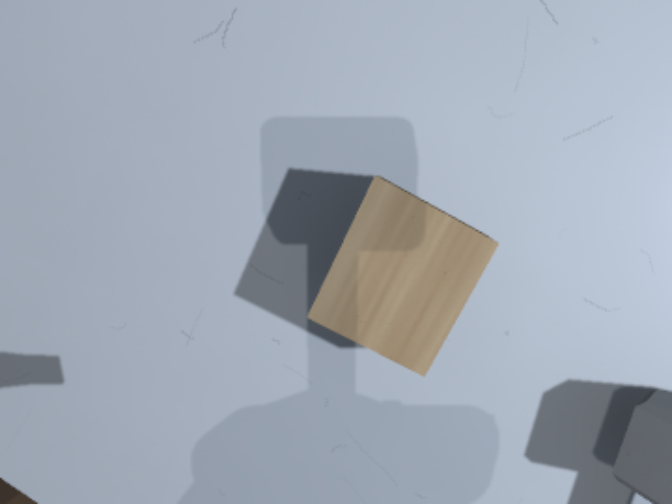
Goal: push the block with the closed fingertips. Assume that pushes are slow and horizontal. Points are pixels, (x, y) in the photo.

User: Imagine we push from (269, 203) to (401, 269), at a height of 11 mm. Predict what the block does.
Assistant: It slides along with almost no turn.
